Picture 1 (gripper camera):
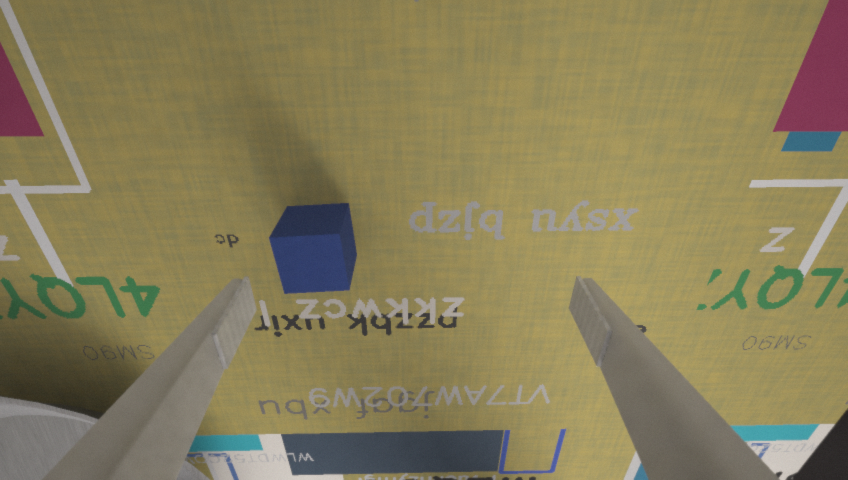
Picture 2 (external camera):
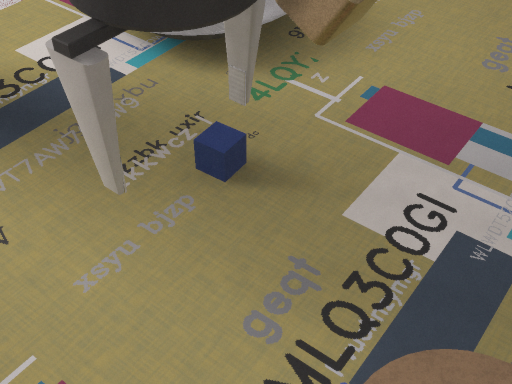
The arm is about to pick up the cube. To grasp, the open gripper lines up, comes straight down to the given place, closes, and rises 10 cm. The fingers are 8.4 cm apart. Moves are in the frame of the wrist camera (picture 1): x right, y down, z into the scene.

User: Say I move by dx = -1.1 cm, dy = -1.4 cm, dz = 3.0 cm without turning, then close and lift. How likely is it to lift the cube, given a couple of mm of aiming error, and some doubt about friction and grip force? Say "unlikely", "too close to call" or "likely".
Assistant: likely
